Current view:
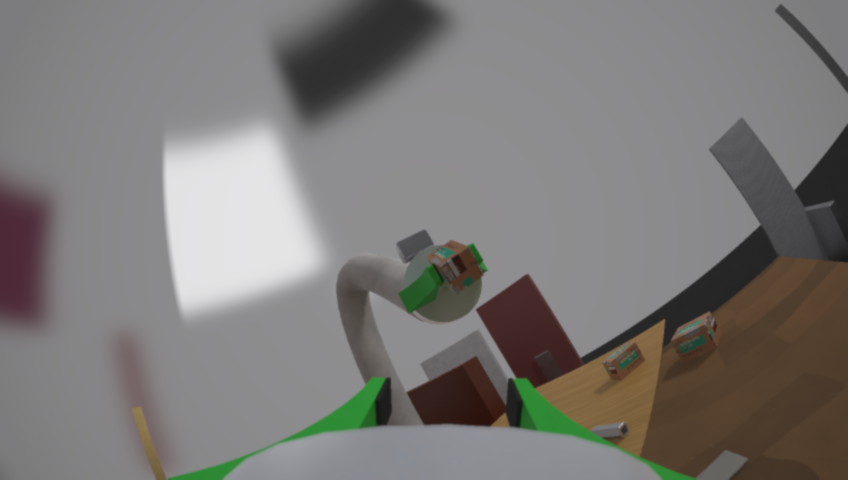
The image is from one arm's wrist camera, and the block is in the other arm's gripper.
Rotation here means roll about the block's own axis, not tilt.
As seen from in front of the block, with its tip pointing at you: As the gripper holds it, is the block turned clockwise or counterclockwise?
counterclockwise
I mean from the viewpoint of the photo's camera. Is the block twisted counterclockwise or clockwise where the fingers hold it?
counterclockwise
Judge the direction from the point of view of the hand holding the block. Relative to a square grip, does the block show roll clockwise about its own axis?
yes
